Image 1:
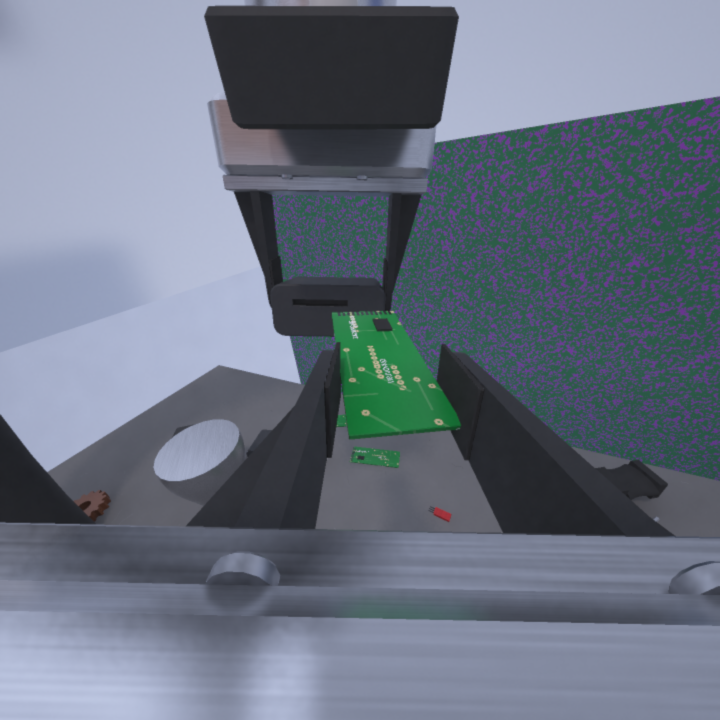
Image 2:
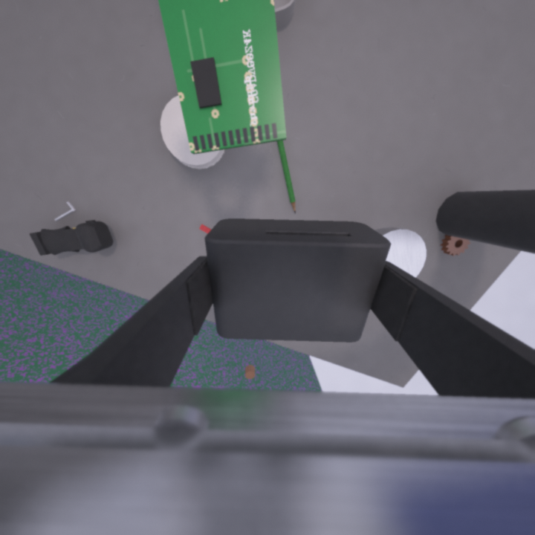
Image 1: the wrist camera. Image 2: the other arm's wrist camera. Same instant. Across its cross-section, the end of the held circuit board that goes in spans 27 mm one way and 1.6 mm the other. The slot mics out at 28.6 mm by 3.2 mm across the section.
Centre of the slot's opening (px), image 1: (320, 303)
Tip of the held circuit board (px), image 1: (362, 313)
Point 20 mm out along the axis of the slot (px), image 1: (313, 311)
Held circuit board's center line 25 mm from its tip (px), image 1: (373, 340)
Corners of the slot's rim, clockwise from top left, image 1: (292, 299), (347, 300), (347, 306), (293, 305)
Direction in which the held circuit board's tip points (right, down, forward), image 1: [-0.14, -0.54, 0.83]
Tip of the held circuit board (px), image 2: (238, 146)
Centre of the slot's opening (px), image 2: (307, 233)
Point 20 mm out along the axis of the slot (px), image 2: (315, 167)
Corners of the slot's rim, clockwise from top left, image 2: (265, 230), (348, 233), (351, 236), (265, 233)
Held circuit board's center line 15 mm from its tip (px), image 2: (228, 82)
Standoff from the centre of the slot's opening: 24.9 mm
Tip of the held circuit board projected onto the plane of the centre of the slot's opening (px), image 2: (241, 232)
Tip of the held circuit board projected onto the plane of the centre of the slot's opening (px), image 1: (362, 302)
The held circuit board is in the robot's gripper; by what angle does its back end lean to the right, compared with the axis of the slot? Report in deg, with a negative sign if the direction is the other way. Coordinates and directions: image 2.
-9
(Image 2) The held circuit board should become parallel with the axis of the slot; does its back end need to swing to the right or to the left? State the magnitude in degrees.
9 deg right
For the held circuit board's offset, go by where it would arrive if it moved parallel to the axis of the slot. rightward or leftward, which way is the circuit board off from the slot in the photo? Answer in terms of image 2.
leftward
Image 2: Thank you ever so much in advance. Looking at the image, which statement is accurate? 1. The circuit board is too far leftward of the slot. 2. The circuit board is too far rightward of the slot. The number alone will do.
1
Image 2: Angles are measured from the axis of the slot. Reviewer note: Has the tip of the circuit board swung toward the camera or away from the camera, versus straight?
The tip has swung 11° toward the camera.
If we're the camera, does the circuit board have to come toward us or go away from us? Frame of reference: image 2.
away from us
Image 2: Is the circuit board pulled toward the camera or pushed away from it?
pulled
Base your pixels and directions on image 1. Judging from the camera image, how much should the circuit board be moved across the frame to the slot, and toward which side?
22.4 mm toward the left
